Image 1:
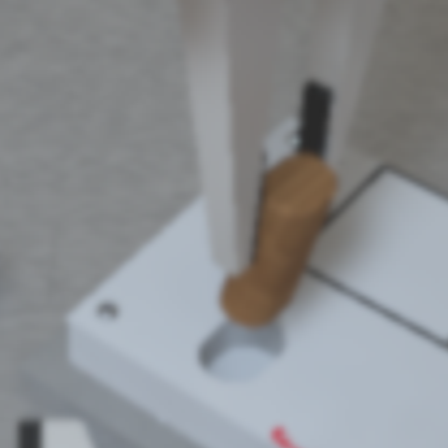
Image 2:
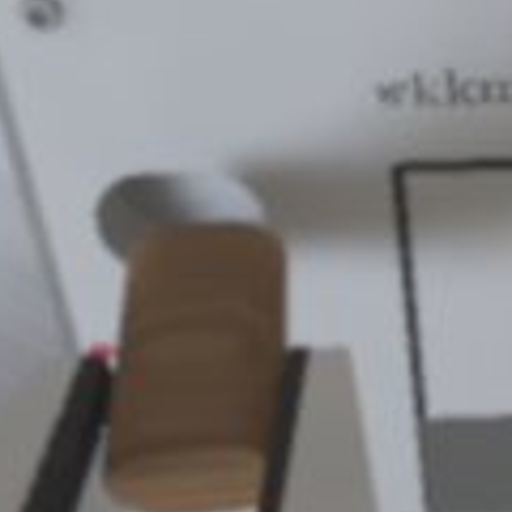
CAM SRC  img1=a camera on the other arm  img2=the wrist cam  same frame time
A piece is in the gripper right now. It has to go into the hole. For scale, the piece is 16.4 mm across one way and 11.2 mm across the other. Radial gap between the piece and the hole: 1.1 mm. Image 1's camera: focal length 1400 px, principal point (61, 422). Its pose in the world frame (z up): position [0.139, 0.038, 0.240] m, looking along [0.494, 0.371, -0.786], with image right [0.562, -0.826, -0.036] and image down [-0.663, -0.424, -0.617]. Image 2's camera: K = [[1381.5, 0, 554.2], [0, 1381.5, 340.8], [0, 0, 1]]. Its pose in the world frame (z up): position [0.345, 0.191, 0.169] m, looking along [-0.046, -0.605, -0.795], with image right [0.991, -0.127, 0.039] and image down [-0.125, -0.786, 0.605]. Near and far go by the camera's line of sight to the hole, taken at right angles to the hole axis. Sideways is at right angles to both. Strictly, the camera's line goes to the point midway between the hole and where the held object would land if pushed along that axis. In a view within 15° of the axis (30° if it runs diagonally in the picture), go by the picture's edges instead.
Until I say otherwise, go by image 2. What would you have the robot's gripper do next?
Swing the piece's rear end 8 degrees left and 6 degrees towards the camera, pivoting on its leading end. Shift the piece 4 mm left and 3 mm away from the camera. Then slide it straight in.
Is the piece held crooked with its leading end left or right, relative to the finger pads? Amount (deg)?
left, 5 degrees
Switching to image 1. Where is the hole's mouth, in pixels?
(242, 347)
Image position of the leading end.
(255, 300)
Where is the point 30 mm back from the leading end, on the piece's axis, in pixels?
(298, 182)
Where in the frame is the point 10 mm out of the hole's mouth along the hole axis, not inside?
(245, 311)
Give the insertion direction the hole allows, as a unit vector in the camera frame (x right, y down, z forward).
[0.04, 0.62, 0.79]
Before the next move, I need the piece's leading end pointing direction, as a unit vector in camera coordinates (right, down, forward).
[-0.14, 0.59, 0.80]
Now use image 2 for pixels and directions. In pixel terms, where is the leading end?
(208, 257)
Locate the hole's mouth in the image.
(181, 225)
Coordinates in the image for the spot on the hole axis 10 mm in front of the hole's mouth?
(164, 276)
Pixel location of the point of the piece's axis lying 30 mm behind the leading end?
(195, 480)
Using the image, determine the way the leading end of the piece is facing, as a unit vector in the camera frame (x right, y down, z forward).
[-0.13, -0.71, 0.69]
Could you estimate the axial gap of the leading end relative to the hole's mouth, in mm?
8 mm
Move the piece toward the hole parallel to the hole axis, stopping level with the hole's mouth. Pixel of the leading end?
(221, 215)
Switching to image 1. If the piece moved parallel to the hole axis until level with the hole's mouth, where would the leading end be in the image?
(251, 330)
